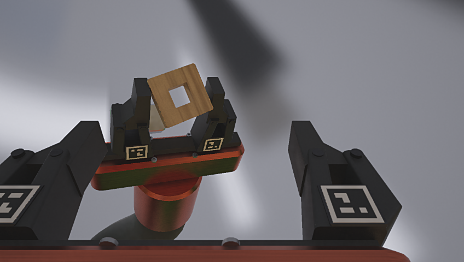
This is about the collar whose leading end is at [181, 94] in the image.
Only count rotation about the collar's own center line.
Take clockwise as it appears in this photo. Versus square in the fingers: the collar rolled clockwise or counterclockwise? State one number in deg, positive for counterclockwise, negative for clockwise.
18
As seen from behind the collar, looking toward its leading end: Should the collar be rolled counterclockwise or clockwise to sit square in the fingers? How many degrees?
counterclockwise, 18°
